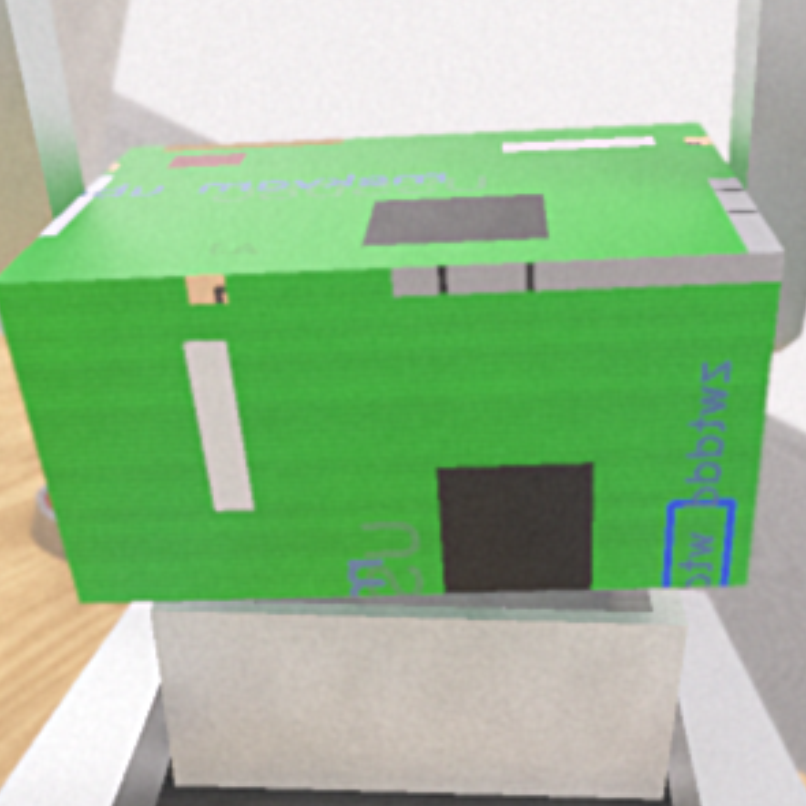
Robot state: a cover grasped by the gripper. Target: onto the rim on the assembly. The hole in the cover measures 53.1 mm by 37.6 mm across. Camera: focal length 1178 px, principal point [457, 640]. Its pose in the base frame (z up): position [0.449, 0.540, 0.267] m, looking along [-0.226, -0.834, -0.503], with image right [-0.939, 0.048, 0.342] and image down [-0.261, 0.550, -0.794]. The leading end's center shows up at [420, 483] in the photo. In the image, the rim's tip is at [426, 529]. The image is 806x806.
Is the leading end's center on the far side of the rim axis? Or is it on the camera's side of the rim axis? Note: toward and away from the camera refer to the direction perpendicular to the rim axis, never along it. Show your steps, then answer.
Leading end at [420, 483], rim at [426, 529]
Gap along the axis ≈ 9.7 mm
Pushed straight on, it lands at [420, 568]
Its miss has a component of 39.0 px towards the camera
Scale that way ≈ 4.54 px/mm
Offset = 39.0 / 4.54 = 8.6 mm
=> camera's side

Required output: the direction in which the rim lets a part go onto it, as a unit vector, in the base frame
[-0.33, 0.00, -0.95]

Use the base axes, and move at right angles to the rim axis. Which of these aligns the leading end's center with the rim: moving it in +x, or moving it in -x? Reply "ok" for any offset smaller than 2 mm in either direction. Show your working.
Move right ≈ 0.6 mm, along [-0.95, 0.02, 0.33]
Move away from the camera ≈ 8.6 mm, along [-0.02, -1.00, 0.01]
x: 0.6 × -0.95 + 8.6 × -0.02 = -0.7 mm
=> ok

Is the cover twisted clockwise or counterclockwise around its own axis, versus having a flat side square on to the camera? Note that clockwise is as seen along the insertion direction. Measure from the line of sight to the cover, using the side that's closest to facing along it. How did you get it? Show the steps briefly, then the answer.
Across its leading end, its midline runs from [138, 491] to [709, 473]
Square to the camera, that would run from [133, 503] to [705, 462]
So it's rolled about 5° clockwise
=> clockwise

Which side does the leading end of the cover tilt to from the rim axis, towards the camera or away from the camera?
away

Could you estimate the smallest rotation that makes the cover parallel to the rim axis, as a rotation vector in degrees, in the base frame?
[2, -4, -1]

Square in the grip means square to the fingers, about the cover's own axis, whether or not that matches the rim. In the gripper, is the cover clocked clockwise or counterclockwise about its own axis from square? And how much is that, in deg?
0°

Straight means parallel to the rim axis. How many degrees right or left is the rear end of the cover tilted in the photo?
4° left.

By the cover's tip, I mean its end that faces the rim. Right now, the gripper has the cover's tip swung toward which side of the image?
Right

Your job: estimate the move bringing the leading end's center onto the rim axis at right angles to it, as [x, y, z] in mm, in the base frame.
[-0.8, -8.6, 0.3]
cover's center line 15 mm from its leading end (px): [410, 337]
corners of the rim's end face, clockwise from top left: [221, 453], [646, 464], [688, 625], [149, 610]
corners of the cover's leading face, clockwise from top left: [182, 406], [682, 388], [747, 588], [79, 606]
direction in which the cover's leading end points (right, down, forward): [0.05, 0.81, 0.58]
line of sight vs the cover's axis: 62°
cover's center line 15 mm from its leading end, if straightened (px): [420, 334]
